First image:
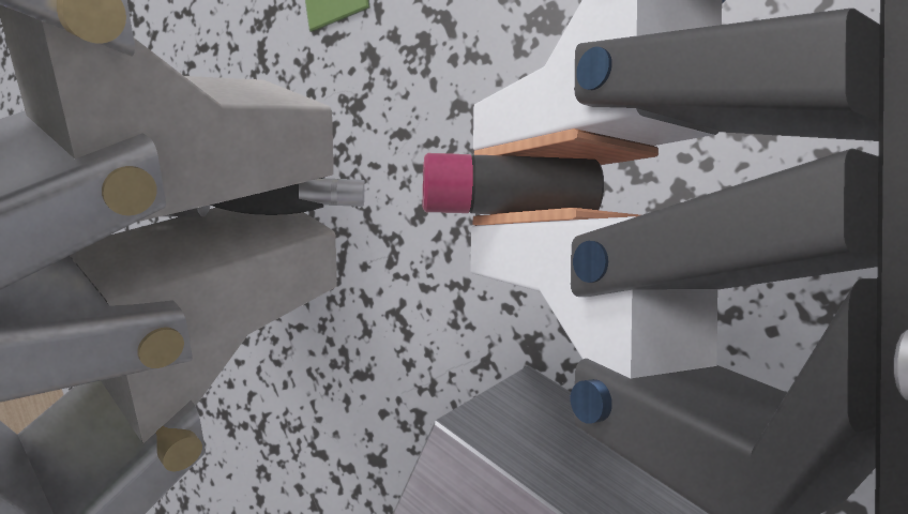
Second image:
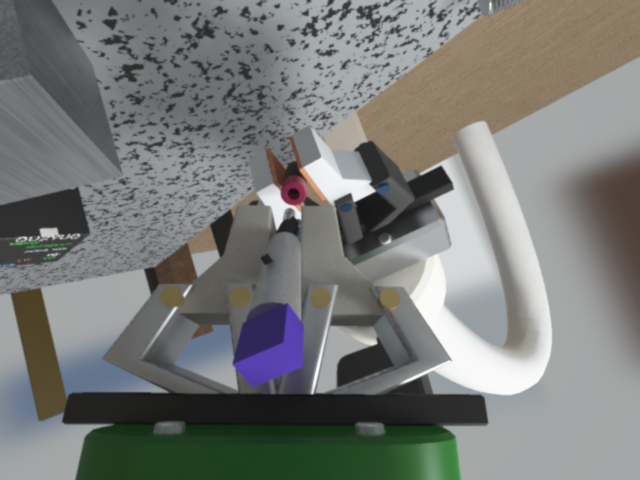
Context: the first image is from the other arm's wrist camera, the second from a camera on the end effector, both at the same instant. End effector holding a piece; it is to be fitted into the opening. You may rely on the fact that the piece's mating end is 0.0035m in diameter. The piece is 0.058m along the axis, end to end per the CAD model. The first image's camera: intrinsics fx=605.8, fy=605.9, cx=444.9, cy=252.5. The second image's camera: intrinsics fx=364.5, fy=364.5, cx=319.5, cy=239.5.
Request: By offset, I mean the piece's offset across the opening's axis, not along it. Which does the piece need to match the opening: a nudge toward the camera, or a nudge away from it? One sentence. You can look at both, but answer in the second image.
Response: It needs a nudge toward the camera.
